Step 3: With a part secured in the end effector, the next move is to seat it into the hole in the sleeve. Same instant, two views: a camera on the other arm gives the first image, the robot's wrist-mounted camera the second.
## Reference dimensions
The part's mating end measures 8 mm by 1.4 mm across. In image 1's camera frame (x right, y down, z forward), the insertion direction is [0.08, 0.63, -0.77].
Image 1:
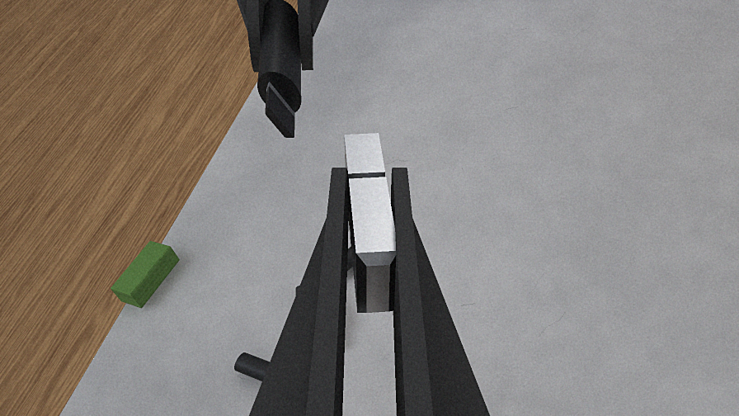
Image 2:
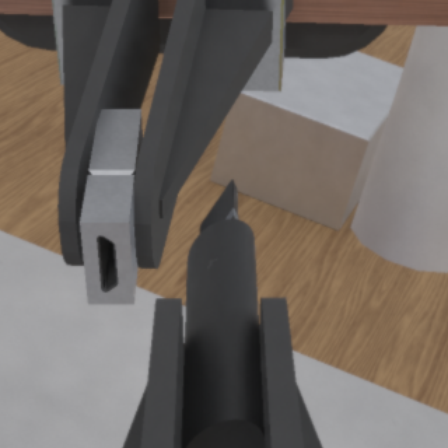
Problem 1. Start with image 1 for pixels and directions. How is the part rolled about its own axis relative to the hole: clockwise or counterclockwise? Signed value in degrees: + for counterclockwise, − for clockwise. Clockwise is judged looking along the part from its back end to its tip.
-31

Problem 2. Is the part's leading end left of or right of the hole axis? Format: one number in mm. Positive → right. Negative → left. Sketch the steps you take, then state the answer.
Tip at (278, 124), hole at (361, 162)
Gap along the axis ≈ 0.1 mm
Pushed straight in, it lands at (278, 125)
Its miss has a component of 81.3 px left
Scale that way ≈ 5.51 px/mm
Offset = 81.3 / 5.51 = 14.8 mm
=> -14.8

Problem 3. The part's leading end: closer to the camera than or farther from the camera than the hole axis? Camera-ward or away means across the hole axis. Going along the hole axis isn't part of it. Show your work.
Image 1: tip at (278, 124), hole at (361, 162)
Image 2: tip at (220, 204), hole at (107, 264)
Let g be the gap along the axis, d the offset away from image 1's camera, and s the offset to the right in image 1
s ≈ -14.8 mm
In image 1 it looks 8.6 mm out along the axis: 0.59 g - 0.81 d - 0.08 s = 8.6
In image 2 it looks -9.4 mm out along the axis: 0.57 g + 0.81 d + 0.14 s = -9.4
Solving: g = 0.1 mm, d = -9.1 mm
=> closer

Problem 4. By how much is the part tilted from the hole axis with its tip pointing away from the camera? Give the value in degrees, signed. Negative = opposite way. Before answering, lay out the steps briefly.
Tip at (278, 124)
30 mm back along its center line: (281, 48)
If it were straight, that would be at (281, 48)
The difference has a component of 0.0 px farther from the camera
At about 4.38 px/mm, that's 0.0 / 4.38 = 0.0 mm
Its back end leans asin(0.0 / 30) = 0° that way
=> 0

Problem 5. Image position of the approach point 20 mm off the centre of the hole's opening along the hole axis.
(354, 107)

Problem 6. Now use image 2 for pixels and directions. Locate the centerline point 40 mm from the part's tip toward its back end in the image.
(222, 418)

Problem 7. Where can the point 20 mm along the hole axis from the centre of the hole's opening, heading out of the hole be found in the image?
(95, 361)

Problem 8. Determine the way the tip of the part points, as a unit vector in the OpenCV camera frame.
[-0.01, -0.63, 0.78]

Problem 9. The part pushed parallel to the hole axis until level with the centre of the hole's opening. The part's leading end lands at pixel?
(220, 203)

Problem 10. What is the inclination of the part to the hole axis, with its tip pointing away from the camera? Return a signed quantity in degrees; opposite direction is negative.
0
